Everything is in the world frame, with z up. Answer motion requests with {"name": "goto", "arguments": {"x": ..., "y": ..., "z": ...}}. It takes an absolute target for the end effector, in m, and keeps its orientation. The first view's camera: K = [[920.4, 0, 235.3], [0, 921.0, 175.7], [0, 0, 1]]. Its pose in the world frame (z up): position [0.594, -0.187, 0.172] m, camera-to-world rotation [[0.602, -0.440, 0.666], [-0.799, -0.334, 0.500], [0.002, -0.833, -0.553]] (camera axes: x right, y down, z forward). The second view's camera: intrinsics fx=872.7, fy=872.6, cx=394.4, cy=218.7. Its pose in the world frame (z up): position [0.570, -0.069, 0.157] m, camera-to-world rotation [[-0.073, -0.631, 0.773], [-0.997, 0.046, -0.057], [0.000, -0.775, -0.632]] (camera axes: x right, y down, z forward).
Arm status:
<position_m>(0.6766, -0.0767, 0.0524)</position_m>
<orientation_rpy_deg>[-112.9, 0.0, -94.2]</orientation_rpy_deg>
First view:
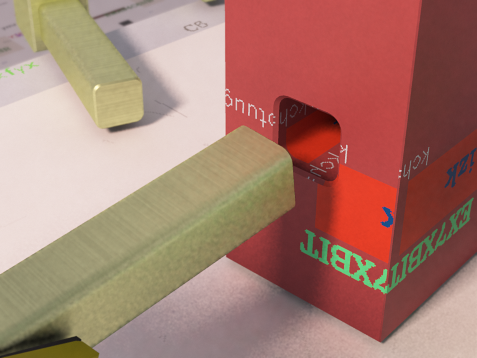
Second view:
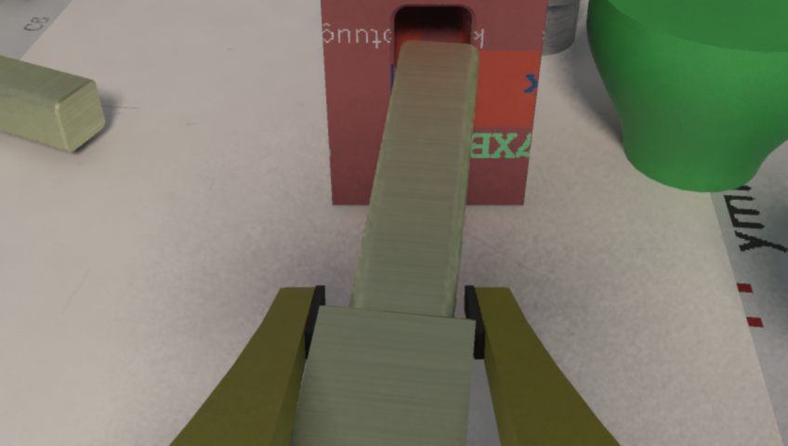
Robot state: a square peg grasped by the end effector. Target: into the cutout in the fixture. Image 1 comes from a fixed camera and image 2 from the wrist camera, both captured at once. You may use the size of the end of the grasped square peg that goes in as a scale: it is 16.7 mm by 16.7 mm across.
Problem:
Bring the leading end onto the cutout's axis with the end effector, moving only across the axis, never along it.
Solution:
{"name": "goto", "arguments": {"x": 0.6767, "y": -0.0758, "z": 0.0517}}
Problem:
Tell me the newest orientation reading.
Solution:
[-112.9, 0.0, -94.2]
